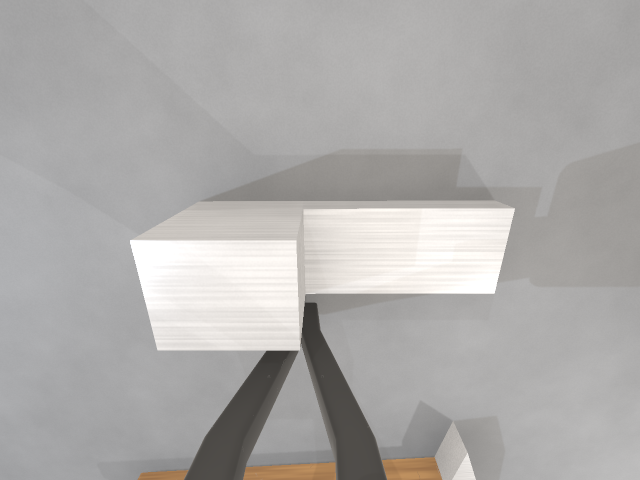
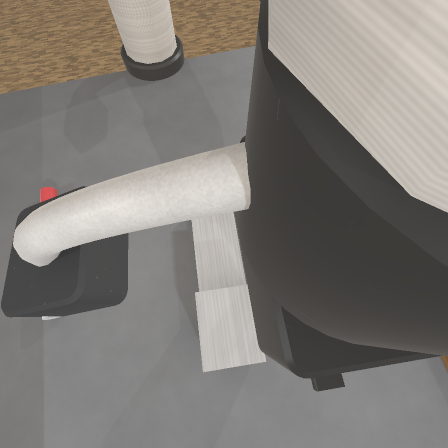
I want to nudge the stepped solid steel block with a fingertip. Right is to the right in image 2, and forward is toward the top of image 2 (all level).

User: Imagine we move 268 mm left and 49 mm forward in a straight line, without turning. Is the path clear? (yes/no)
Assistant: no
